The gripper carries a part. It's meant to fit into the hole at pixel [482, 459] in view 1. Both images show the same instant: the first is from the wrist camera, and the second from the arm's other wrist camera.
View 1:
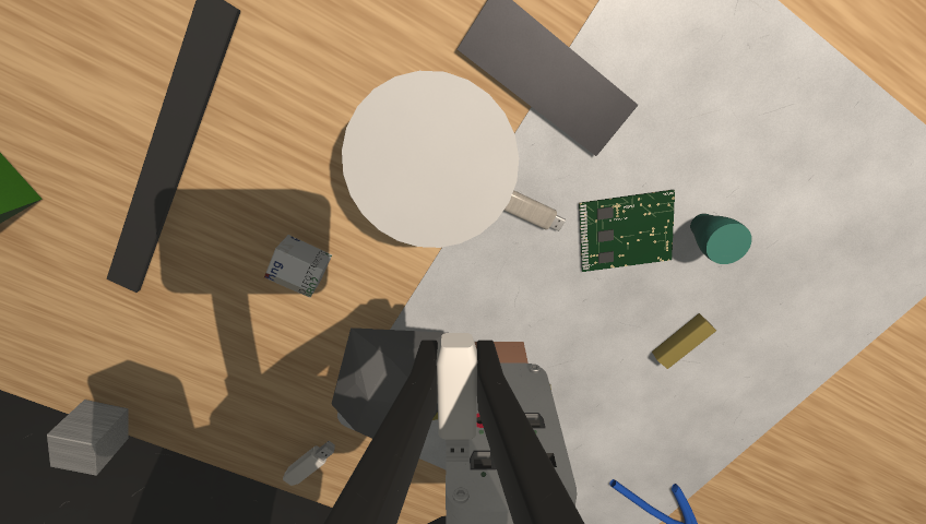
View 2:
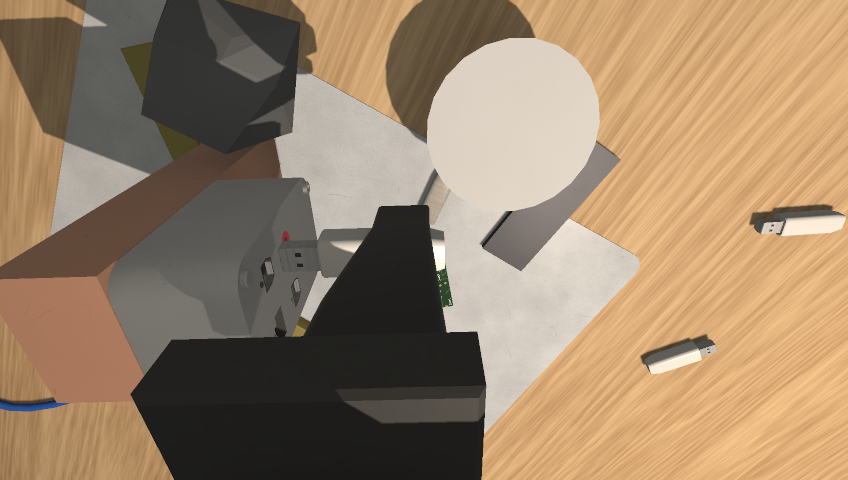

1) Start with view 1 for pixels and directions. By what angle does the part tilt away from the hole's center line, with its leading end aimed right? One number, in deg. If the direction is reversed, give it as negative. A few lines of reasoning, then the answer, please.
Leading end at (457, 454)
30 mm back along its center line: (457, 387)
If it were straight, that would be at (457, 387)
The difference has a component of 0.0 px left
At about 3.0 px/mm, that's 0.0 / 3.0 = 0.0 mm
Its back end leans asin(0.0 / 30) = 0° that way
Answer: 0

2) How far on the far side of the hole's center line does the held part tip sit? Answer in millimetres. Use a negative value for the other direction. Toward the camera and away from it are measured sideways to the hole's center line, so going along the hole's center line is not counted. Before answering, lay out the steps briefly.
View 1: leading end at (457, 454), hole at (482, 459)
View 2: leading end at (283, 254), hole at (268, 272)
Let g be the gap along the axis, d the offset away from view 1's camera, and s the offset to the right in view 1
s ≈ -9.3 mm
In view 1 it looks 1.6 mm out along the axis: 0.68 g + 0.73 d + 0.03 s = 1.6
In view 2 it looks 4.4 mm out along the axis: 0.93 g + 0.31 d + 0.18 s = 4.4
Solving: g = 8.2 mm, d = -5.1 mm
Answer: -5.1

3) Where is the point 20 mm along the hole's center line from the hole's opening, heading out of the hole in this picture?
(483, 419)

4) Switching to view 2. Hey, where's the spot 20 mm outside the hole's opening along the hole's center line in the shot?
(329, 271)

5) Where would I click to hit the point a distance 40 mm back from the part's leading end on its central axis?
(414, 250)

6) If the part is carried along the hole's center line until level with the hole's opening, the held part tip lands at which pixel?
(256, 255)

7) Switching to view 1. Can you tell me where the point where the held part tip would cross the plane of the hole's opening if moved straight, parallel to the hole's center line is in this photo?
(457, 470)
